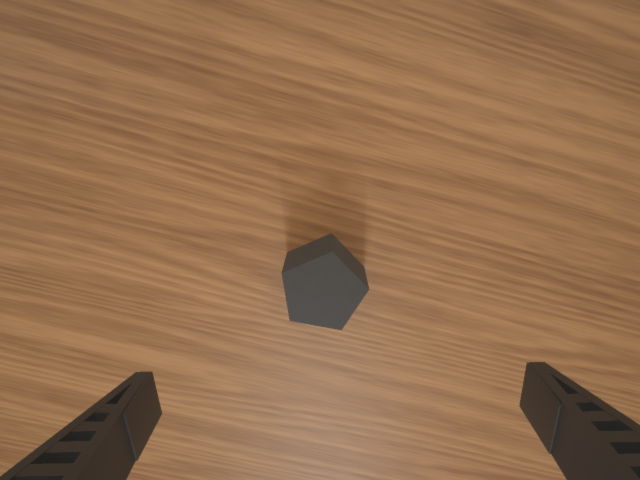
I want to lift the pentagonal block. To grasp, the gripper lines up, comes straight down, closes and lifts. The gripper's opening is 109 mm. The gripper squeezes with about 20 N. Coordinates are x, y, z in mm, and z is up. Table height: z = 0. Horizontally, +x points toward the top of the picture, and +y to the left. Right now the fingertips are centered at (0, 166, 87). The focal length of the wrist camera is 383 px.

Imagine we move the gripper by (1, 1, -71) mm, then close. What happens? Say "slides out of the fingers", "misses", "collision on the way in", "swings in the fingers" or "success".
success

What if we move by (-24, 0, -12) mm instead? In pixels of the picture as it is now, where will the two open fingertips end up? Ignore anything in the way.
(181, 422) and (493, 416)

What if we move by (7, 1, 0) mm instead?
(150, 372) and (523, 363)

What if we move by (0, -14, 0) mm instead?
(203, 393) and (569, 385)
